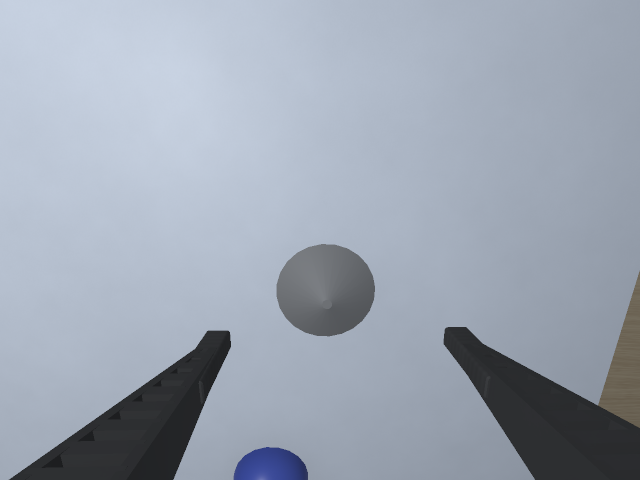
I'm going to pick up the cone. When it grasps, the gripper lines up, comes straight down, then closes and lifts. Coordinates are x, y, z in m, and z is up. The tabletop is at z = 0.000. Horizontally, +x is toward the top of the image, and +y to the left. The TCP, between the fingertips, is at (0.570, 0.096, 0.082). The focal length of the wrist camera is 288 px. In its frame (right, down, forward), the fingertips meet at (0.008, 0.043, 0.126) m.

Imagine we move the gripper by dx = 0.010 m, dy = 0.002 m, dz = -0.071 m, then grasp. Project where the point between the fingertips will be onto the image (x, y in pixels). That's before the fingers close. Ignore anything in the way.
(327, 265)

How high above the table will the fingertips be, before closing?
0.011 m

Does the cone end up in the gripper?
No.

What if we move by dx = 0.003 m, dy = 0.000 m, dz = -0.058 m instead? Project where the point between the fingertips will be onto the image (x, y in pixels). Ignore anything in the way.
(330, 282)

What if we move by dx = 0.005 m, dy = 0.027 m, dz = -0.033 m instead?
(283, 296)
